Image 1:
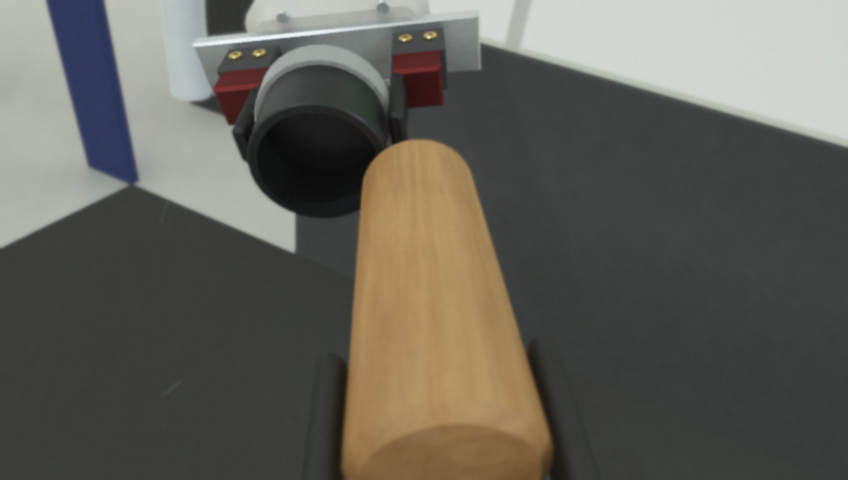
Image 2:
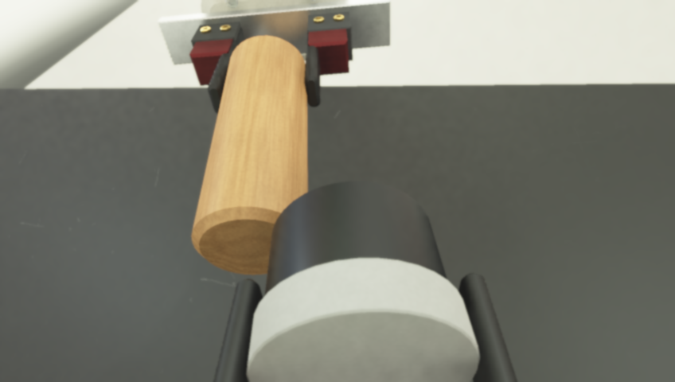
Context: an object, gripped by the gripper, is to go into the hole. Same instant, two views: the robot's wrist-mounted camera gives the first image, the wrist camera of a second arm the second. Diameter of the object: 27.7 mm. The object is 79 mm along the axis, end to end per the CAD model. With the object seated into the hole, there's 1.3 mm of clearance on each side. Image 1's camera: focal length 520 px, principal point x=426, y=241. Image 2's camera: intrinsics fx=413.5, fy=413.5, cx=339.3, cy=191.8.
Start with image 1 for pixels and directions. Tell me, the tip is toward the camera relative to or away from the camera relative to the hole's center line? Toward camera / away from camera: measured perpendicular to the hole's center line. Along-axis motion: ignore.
Away
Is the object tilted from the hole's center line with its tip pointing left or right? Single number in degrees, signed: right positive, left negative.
1
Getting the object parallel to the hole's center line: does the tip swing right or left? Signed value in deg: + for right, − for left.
-1
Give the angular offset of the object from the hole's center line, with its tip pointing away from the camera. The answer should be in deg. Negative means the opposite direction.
8
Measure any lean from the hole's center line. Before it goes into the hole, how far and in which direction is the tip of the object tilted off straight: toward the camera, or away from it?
8° away from the camera
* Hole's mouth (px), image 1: x=318, y=166
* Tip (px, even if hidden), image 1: x=417, y=187
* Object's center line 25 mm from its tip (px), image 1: x=423, y=243
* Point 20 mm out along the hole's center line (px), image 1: x=312, y=217
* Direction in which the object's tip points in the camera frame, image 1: [-0.07, -0.56, 0.82]
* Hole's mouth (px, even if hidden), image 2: x=351, y=241
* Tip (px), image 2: x=250, y=249
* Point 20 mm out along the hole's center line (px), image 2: x=346, y=184
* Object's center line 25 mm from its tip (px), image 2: x=258, y=174
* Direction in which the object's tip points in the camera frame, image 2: [0.06, 0.75, -0.66]
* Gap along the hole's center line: 5.5 mm
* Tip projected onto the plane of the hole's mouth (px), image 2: x=247, y=267
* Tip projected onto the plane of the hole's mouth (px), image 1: x=416, y=174
